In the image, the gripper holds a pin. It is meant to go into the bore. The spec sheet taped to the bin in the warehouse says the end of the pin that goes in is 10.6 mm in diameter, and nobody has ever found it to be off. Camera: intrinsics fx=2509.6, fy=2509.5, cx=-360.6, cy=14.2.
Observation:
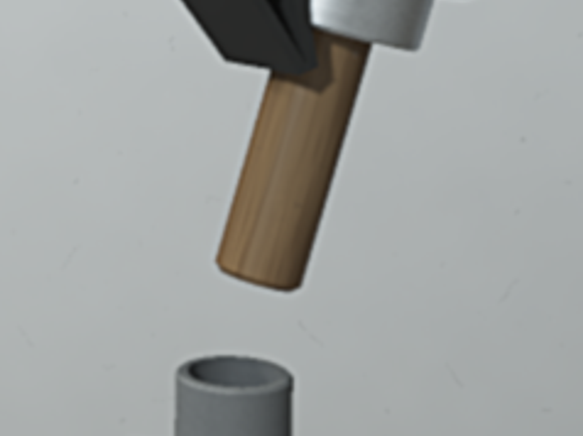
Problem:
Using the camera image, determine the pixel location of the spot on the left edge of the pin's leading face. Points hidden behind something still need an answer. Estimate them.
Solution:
(219, 269)
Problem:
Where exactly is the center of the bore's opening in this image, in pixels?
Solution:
(234, 372)
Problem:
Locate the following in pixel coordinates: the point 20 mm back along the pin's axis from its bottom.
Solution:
(302, 121)
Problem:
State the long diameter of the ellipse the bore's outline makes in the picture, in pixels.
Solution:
95
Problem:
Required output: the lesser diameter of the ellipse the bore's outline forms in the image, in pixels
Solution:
29
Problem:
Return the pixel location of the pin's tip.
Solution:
(256, 280)
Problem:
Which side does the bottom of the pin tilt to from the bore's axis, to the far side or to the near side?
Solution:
near side
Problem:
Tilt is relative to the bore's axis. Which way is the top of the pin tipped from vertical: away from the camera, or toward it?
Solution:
away
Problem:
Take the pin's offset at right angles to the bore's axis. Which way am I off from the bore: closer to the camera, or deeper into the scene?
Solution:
Closer to the camera.
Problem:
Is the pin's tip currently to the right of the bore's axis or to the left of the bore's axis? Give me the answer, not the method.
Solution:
right
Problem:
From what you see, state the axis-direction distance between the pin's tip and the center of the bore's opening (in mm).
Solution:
13
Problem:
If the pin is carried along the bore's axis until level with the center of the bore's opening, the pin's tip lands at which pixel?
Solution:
(253, 380)
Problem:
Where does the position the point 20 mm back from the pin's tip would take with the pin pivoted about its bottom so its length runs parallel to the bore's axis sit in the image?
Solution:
(259, 118)
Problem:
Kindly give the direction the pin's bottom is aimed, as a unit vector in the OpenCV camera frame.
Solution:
[-0.25, 0.96, 0.10]
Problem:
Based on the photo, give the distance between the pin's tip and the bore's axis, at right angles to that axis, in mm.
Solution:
4
